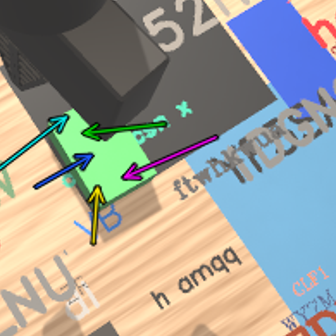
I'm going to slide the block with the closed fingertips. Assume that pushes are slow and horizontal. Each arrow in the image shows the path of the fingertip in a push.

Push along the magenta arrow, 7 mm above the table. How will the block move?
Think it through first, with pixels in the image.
The push goes from (216, 137) to (124, 177).
In the image, it goes mostly left.
The center of mass is at (100, 151).
The push's line passes below the center of mass.
Pushing left, below the center of mass, turns it clockwise.
Answer: It slides, and turns clockwise by about 30° (seen from above).
